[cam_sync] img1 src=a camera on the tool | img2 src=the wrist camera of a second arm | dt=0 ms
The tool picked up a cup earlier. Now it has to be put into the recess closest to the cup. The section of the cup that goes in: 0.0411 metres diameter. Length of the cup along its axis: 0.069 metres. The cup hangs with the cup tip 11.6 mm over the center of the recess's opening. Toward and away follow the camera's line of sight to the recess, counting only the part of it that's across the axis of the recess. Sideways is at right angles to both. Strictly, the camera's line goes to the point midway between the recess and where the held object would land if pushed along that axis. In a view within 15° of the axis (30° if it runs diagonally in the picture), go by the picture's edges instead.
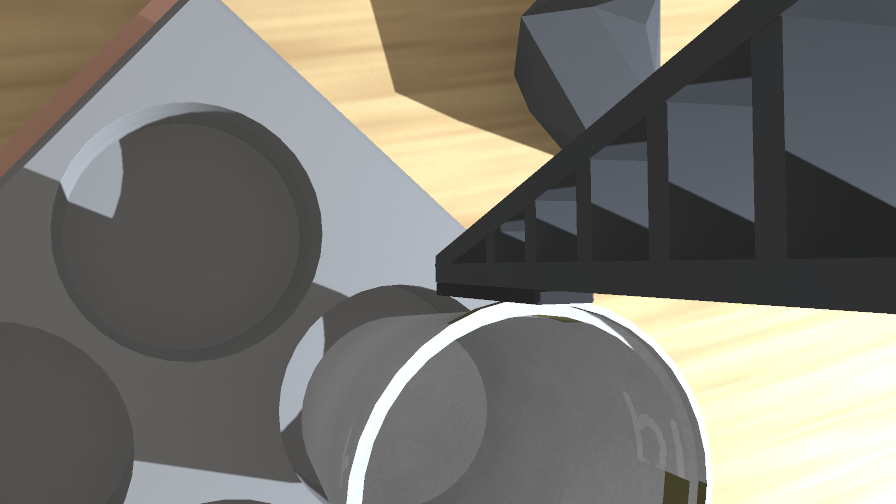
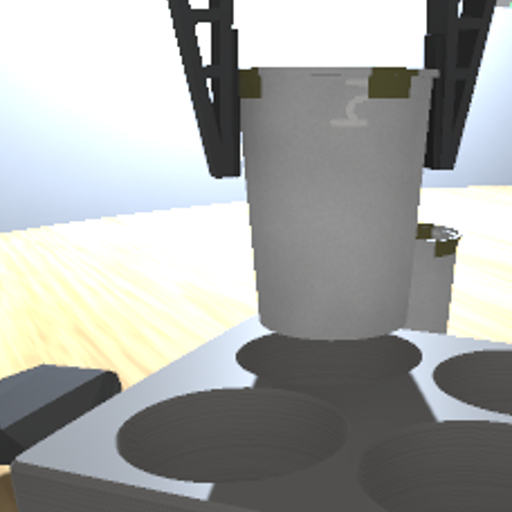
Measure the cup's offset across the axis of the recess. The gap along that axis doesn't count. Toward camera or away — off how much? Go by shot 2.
3.5 mm toward the camera.
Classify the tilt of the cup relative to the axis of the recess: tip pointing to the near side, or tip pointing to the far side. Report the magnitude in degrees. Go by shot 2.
far side, 1 deg
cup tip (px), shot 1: [399, 413]
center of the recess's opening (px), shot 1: [399, 404]
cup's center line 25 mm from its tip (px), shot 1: [437, 436]
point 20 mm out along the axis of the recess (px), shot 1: [428, 419]
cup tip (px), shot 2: [333, 317]
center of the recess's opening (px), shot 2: [329, 353]
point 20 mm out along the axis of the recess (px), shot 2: [328, 286]
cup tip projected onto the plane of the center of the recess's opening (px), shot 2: [333, 356]
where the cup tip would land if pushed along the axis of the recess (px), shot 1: [383, 405]
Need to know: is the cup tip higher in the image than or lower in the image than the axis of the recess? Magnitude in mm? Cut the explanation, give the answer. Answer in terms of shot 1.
lower, 1.9 mm
